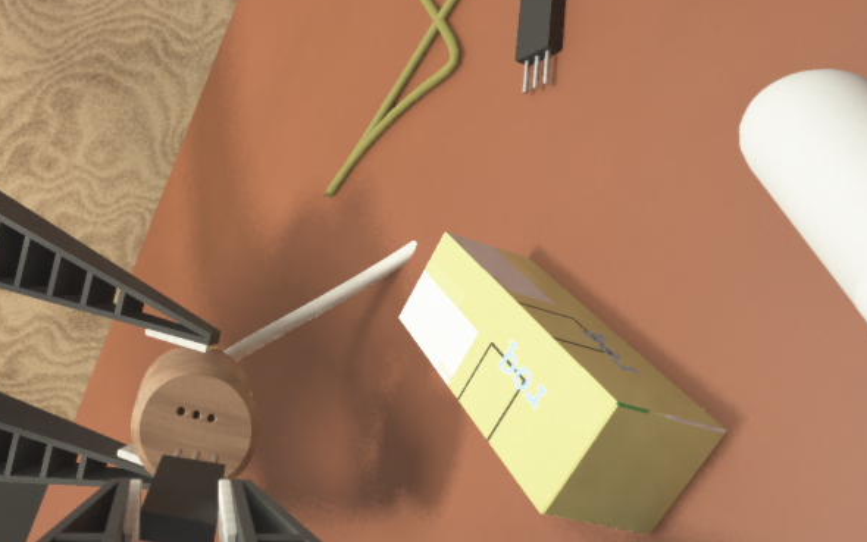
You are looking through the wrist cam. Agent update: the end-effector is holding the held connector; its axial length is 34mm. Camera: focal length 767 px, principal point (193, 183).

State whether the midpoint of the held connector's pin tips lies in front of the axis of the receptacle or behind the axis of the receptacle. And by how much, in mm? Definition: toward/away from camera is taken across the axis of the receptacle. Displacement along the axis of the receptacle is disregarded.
behind, 0.1 mm
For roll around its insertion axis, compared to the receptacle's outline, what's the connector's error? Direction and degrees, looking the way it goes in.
Counterclockwise 6°
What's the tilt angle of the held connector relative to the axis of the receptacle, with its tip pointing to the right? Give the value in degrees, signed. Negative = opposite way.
6
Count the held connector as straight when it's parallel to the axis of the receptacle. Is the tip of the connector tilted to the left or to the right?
The tip is tilted to the right.
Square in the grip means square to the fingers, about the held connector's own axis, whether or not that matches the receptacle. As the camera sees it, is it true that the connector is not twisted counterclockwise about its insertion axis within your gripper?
Yes
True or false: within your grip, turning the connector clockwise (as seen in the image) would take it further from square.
True
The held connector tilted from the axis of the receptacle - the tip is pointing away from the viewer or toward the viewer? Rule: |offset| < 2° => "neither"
neither
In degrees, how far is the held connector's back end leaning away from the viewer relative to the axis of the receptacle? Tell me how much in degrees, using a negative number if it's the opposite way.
1
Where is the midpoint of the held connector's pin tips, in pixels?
(197, 454)
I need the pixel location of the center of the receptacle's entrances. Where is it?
(196, 414)
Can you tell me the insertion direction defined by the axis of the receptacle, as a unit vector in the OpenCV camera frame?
[0.00, 0.03, 1.00]
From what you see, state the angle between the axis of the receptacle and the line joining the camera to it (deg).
15°
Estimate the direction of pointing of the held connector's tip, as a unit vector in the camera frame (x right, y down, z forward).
[0.10, 0.01, 1.00]
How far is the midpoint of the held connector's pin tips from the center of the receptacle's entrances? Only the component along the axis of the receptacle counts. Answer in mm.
27.2 mm
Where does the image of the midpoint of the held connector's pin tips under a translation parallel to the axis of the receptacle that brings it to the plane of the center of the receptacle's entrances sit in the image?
(196, 415)
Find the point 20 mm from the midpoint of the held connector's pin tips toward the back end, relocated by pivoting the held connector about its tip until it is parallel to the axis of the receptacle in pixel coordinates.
(197, 492)
